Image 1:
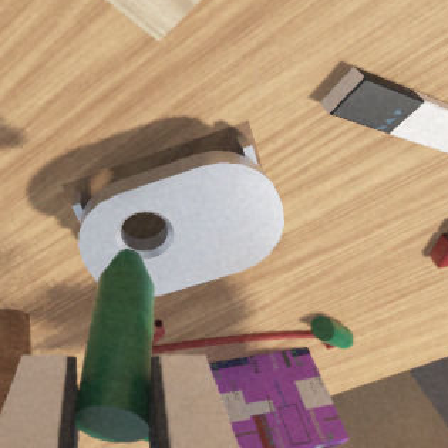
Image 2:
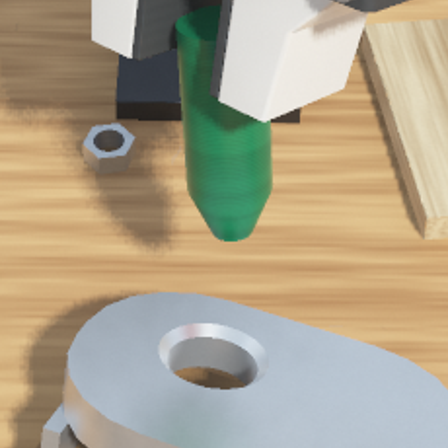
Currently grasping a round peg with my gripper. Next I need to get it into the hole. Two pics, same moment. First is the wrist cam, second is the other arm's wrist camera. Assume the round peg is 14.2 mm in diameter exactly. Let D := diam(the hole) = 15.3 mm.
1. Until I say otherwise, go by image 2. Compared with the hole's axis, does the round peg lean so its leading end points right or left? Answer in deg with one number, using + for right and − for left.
+11
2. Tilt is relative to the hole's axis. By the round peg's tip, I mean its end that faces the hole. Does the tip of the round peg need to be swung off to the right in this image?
No.
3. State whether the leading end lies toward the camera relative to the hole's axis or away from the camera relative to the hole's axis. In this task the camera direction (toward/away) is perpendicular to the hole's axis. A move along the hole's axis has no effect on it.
Away
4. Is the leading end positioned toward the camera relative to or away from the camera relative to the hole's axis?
Away
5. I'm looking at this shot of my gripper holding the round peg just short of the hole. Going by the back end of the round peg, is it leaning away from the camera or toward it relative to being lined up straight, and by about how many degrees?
Toward the camera, 4°
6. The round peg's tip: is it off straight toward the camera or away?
Away, by 4°.
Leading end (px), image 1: (128, 258)
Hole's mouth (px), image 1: (144, 235)
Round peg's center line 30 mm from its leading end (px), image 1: (115, 379)
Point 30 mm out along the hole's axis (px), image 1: (153, 315)
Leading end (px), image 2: (232, 230)
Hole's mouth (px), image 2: (214, 355)
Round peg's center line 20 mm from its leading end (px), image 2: (226, 124)
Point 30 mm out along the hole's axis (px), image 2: (241, 197)
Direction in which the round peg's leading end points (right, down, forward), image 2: [0.05, 0.89, 0.45]
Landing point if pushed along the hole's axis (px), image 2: (216, 323)
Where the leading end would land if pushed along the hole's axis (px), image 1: (126, 215)
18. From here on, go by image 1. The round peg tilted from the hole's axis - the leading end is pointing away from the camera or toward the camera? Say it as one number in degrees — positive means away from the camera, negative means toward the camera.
-8
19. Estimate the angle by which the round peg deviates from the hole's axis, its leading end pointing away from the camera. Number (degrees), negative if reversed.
-8
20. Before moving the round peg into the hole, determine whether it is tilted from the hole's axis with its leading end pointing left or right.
Right
